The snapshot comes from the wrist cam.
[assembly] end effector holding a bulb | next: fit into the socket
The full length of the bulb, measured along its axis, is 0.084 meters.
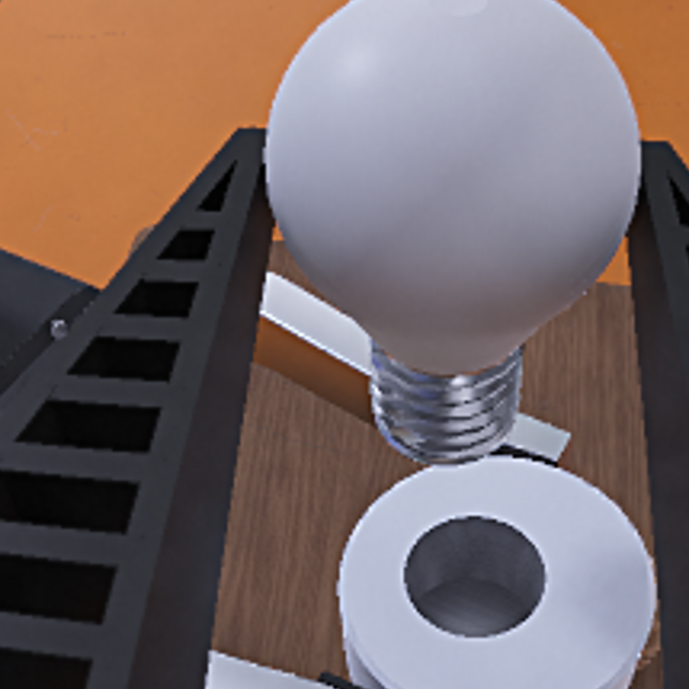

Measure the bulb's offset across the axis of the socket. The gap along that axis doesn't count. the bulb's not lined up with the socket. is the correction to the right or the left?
to the right
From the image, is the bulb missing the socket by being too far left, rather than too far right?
Yes
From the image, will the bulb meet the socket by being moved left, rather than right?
No
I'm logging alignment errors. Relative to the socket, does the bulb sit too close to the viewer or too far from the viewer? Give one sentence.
It sits too far from the viewer.
